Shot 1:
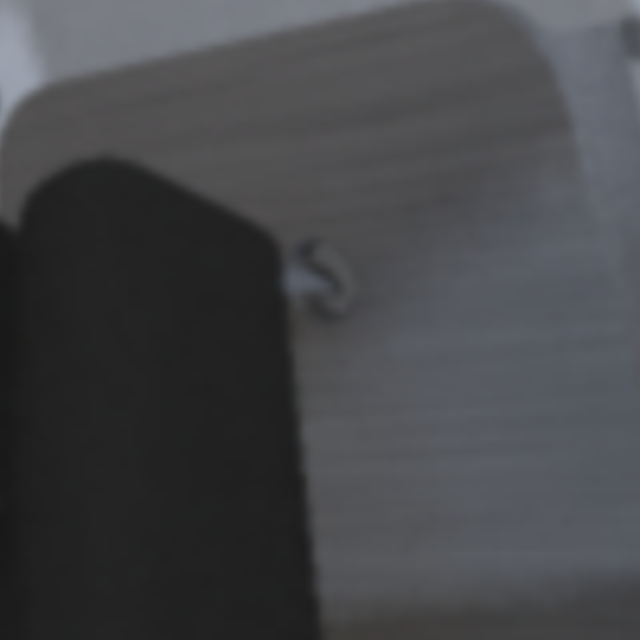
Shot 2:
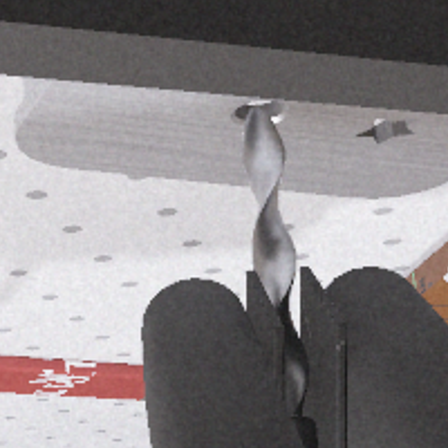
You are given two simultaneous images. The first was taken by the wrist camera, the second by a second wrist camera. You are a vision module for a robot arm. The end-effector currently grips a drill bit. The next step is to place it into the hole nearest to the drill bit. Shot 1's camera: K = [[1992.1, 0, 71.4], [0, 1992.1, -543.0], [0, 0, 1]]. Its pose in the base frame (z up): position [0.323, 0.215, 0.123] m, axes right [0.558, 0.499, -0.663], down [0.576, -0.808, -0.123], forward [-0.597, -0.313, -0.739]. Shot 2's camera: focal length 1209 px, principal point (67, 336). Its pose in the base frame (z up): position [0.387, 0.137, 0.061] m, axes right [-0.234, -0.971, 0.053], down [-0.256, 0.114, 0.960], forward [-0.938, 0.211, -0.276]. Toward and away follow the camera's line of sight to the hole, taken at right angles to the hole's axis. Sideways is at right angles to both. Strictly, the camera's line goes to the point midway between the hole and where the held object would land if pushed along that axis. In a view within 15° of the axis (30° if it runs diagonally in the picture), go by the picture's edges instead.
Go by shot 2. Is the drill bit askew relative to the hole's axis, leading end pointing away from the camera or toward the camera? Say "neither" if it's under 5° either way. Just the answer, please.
neither
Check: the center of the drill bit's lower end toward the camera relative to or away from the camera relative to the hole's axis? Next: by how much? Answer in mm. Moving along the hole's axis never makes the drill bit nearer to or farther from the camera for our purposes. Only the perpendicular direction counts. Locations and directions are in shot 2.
0 mm
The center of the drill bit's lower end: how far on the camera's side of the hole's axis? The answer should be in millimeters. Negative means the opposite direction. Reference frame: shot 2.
0
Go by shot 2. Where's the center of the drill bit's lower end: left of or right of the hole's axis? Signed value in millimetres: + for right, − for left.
0
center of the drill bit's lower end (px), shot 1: (318, 278)
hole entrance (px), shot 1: (320, 280)
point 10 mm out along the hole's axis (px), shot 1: (225, 311)
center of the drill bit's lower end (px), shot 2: (259, 116)
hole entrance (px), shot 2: (260, 114)
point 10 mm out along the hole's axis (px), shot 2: (271, 217)
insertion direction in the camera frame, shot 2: [-0.05, -0.96, 0.28]
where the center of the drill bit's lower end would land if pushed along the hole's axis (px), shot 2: (259, 115)
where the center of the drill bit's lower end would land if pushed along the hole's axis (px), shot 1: (319, 277)
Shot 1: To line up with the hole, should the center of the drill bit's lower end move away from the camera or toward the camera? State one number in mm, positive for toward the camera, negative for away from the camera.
0
